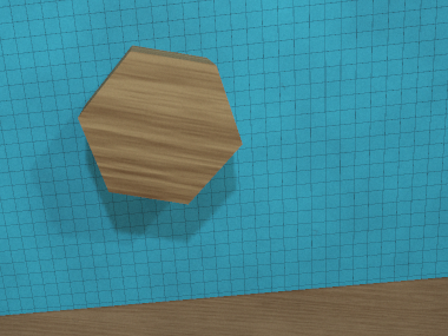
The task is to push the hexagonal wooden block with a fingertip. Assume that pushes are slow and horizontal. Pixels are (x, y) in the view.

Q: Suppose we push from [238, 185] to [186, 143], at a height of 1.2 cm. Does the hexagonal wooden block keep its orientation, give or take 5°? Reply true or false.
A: true
